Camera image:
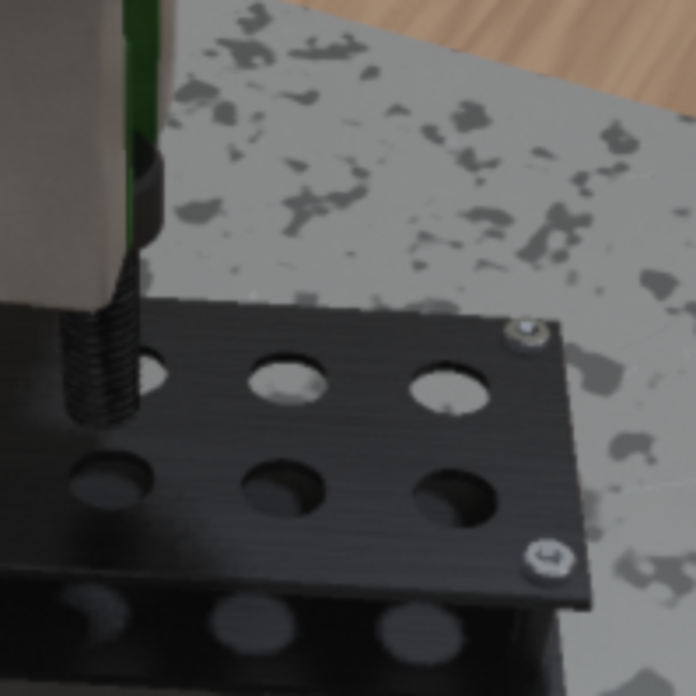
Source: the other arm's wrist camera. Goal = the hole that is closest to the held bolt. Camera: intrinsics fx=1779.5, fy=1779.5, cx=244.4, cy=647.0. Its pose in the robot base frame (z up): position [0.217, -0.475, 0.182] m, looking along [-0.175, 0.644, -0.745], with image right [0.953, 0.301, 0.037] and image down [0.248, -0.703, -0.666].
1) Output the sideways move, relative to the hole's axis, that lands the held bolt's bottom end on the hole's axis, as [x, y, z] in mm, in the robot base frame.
[1.4, -1.1, 0.0]
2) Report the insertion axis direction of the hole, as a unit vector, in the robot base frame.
[0.00, 0.00, -1.00]
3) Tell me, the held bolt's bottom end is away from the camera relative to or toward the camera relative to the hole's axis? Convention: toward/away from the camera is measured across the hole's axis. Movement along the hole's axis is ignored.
Away
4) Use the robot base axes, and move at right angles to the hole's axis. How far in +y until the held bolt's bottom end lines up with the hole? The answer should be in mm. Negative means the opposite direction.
-1
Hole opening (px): (111, 478)
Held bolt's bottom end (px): (102, 406)
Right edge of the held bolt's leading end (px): (140, 406)
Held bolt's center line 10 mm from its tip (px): (100, 344)
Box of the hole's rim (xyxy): [68, 449, 155, 508]
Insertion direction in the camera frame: [-0.04, 0.67, 0.74]
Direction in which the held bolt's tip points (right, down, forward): [-0.04, 0.67, 0.74]
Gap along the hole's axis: 11 mm
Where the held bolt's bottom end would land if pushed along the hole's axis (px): (104, 470)
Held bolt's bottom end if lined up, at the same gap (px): (110, 414)
